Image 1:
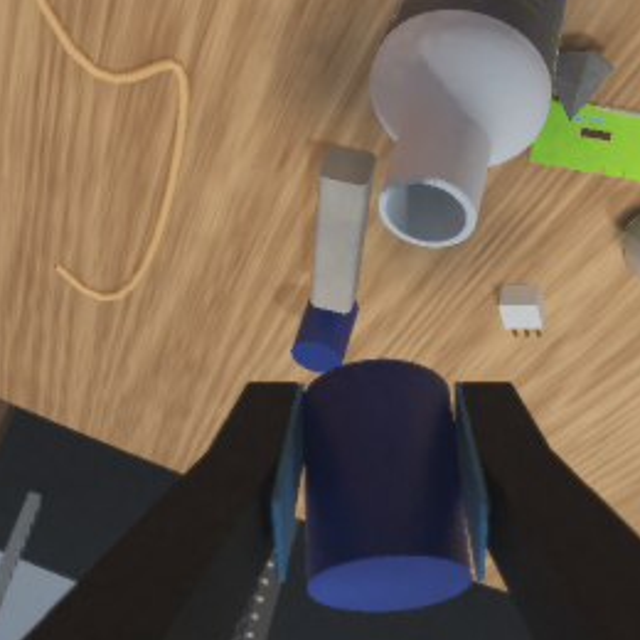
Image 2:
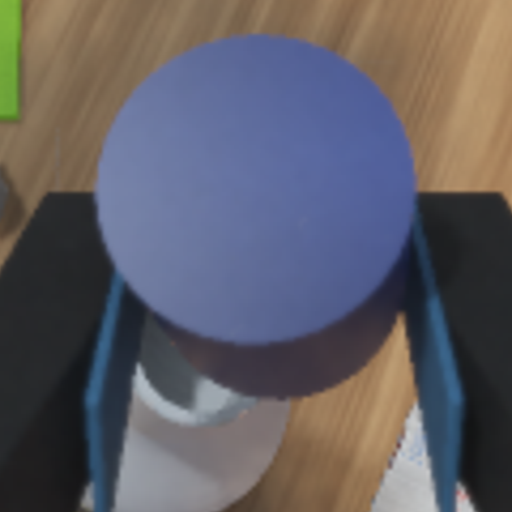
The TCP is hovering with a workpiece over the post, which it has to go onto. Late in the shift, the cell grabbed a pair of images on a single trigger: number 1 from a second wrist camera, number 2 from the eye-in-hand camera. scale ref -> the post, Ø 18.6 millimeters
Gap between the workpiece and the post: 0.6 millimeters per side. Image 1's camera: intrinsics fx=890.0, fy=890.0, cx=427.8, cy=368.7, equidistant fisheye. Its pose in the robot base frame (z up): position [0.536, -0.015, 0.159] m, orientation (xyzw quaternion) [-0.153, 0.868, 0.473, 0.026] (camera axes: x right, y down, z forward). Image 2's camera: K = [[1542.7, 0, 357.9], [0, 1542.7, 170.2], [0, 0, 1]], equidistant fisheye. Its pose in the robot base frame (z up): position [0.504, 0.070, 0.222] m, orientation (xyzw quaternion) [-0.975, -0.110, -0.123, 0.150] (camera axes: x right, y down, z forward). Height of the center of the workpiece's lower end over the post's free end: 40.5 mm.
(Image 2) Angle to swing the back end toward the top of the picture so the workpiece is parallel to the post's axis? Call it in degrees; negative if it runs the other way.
0

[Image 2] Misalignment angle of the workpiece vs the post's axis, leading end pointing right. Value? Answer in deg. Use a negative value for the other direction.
16

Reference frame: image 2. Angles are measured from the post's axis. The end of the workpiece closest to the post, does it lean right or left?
It leans right.

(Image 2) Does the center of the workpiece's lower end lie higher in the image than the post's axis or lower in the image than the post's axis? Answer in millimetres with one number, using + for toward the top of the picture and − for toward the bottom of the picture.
0.4

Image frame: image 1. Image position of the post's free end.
[425, 213]

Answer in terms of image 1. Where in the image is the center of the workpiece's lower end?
[376, 399]

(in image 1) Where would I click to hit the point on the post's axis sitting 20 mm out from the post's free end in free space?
[403, 297]

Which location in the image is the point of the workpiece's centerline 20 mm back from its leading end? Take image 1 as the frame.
[384, 515]

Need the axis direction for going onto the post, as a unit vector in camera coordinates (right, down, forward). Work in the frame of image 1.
[0.19, -0.81, 0.55]

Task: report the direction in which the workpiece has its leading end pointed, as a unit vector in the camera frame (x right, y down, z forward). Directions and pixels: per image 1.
[-0.09, -0.83, 0.54]

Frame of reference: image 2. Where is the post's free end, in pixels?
[201, 347]

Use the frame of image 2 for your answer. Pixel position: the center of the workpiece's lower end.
[279, 274]

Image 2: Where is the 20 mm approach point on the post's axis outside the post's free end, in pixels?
[235, 317]

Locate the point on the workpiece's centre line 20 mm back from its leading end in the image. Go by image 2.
[264, 221]

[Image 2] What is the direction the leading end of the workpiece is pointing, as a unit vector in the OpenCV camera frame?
[0.01, 0.28, 0.96]

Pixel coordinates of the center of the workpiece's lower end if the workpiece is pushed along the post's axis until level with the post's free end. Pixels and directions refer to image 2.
[201, 344]

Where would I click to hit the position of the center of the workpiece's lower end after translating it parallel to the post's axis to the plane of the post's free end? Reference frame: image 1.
[425, 215]

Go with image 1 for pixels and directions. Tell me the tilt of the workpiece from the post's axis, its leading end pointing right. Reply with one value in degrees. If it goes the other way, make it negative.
-16

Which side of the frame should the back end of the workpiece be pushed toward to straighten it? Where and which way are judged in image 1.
Left
